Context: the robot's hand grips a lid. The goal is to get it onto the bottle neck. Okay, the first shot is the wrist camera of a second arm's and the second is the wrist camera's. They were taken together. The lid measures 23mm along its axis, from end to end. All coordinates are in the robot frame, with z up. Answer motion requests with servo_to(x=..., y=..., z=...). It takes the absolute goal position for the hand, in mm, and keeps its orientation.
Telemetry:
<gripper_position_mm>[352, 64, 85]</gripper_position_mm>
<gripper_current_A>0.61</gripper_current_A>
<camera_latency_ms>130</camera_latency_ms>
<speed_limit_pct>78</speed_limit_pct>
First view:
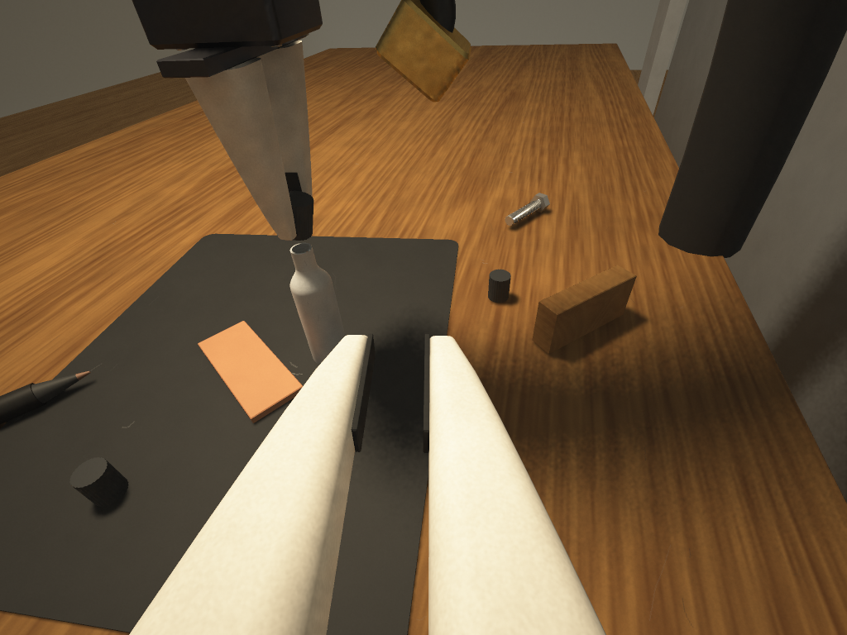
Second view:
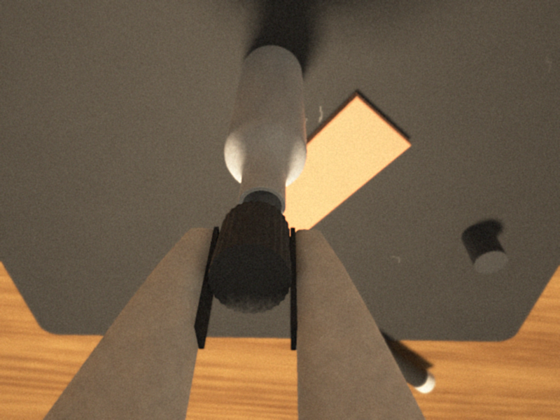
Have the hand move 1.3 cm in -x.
servo_to(x=339, y=64, z=85)
